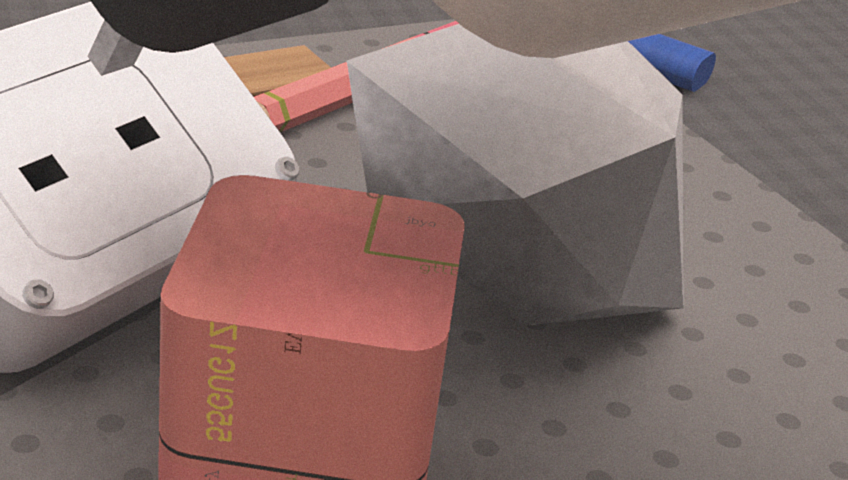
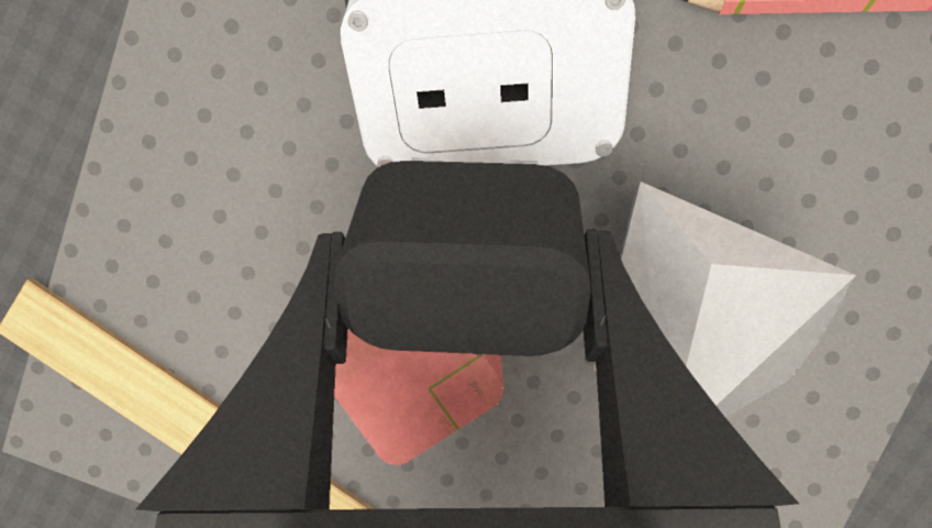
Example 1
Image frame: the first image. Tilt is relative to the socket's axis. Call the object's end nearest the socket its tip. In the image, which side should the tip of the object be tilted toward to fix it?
Left
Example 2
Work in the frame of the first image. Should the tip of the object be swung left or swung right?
It should be swung left.
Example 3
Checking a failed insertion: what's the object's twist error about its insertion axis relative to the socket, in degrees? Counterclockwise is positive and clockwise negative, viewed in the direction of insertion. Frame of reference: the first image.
-4°
